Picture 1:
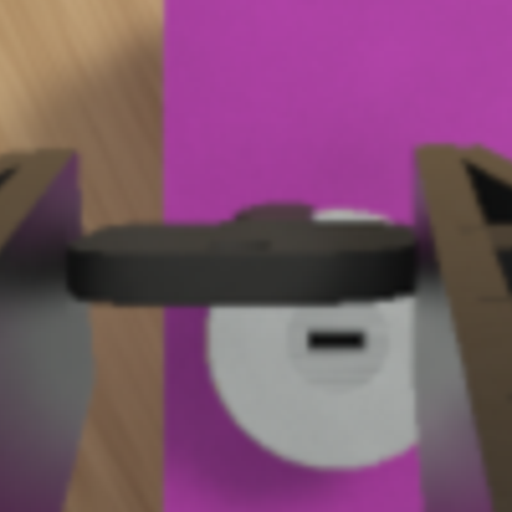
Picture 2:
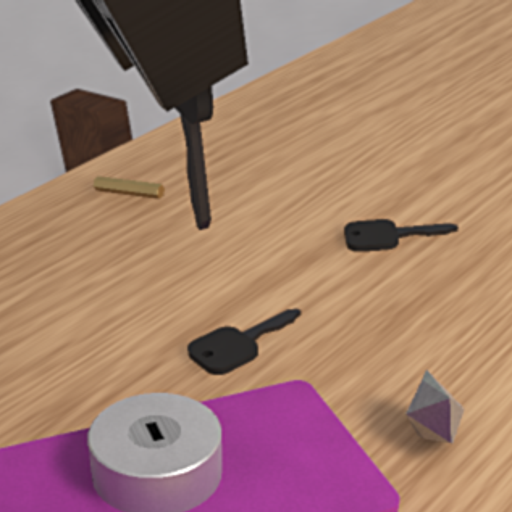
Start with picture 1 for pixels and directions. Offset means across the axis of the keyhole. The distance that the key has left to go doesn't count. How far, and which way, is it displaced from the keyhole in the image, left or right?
4.8 mm left
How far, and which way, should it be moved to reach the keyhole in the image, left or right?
4.8 mm right
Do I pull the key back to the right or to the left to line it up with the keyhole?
right
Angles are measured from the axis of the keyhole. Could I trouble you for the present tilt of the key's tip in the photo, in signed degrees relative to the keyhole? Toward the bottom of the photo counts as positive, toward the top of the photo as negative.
-6°
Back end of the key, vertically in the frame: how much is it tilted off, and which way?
6°, down
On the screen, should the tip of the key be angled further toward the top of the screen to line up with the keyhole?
No
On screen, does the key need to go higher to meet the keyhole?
No
